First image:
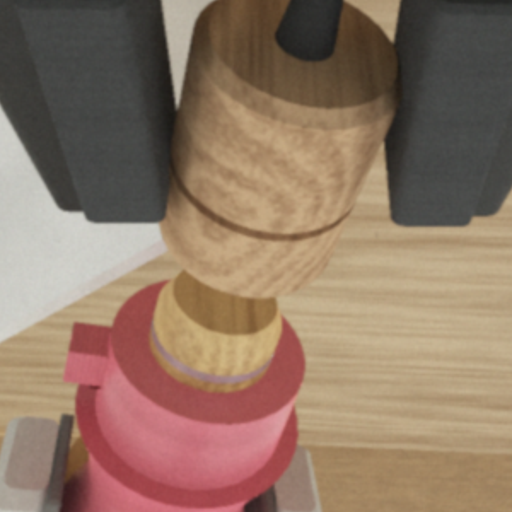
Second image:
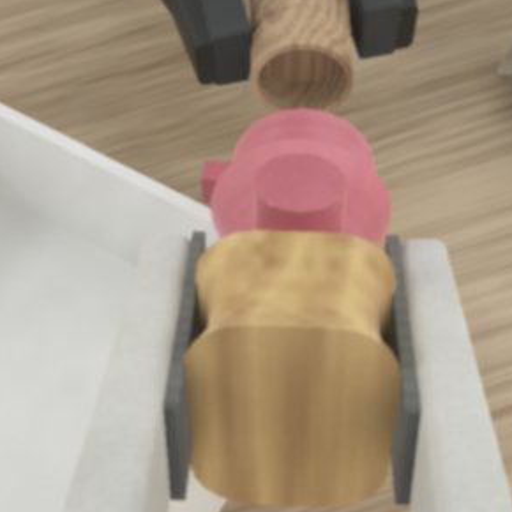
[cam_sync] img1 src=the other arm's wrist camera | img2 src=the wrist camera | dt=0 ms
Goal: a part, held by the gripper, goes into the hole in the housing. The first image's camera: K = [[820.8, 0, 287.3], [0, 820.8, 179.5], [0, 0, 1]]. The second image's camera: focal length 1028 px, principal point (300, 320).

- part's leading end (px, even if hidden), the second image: (304, 141)
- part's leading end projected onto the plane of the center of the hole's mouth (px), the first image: (249, 221)

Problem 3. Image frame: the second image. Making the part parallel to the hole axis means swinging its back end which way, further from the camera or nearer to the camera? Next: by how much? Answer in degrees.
14° further

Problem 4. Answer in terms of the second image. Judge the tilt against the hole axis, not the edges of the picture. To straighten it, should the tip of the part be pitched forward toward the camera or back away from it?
The tip should be pitched forward toward the camera.
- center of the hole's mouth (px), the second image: (301, 82)
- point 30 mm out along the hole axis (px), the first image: (202, 368)
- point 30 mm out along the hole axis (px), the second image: (305, 216)
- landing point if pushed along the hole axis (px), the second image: (302, 83)
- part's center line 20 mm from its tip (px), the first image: (189, 410)
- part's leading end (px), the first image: (225, 296)

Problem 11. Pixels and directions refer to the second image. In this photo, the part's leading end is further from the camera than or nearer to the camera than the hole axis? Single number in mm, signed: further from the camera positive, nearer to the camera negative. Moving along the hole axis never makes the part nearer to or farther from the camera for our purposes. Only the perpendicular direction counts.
0
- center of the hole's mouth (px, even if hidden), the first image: (247, 223)

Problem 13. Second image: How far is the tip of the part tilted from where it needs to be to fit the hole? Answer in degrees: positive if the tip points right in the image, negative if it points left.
+3°

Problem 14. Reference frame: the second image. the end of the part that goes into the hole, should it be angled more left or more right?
left
